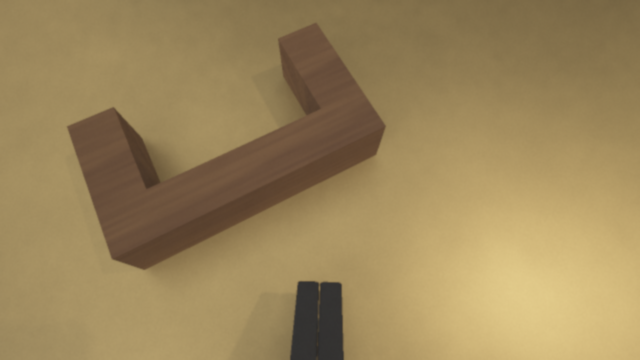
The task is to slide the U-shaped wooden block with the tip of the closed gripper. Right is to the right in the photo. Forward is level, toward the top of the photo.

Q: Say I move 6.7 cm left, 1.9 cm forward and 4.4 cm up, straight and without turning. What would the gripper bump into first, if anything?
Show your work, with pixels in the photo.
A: Path of the gripper's tip: [318, 305] to [32, 206]
Height above the table: 1.4 cm to 5.8 cm
Nothing is in the way.
Answer: Nothing

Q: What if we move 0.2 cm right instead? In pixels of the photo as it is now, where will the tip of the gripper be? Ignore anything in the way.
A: [326, 305]
